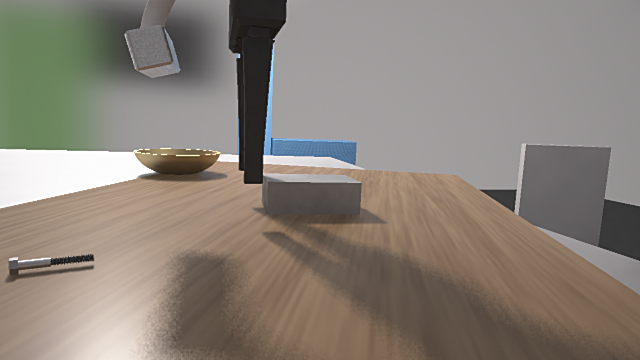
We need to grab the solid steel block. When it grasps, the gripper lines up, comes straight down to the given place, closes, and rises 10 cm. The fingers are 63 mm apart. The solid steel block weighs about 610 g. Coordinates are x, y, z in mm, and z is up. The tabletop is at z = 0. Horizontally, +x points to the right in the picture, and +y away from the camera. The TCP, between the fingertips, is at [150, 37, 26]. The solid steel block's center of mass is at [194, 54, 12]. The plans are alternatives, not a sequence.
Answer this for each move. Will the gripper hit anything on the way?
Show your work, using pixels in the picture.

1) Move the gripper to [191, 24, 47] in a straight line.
Path of the gripper's tip: [249, 175] to [306, 150]
Height above the table: 26 mm to 47 mm
Nothing is in the way.
Answer: No

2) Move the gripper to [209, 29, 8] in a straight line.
Path of the gripper's tip: [249, 175] to [328, 204]
Height above the table: 26 mm to 8 mm
After 9 mm, a finger hits the solid steel block at [263, 174].
Answer: Yes

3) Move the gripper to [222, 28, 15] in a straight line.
Path of the gripper's tip: [249, 175] to [347, 196]
Height above the table: 26 mm to 15 mm
After 13 mm, a finger hits the solid steel block at [268, 174].
Answer: Yes
